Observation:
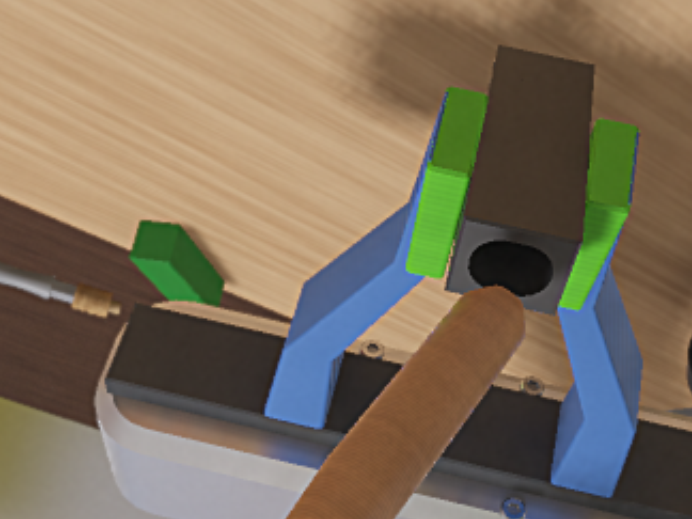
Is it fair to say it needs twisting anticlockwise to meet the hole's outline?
Yes
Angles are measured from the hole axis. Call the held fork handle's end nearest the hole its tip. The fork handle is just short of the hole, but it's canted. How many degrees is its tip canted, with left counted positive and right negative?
-18.9°
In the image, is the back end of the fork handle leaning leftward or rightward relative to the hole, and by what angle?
Leftward, 18.9°
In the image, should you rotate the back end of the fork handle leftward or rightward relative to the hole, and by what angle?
Rightward, 18.9°
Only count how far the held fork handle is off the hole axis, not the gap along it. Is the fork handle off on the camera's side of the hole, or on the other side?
the other side
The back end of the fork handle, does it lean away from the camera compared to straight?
No
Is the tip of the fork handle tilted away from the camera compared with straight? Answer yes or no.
yes
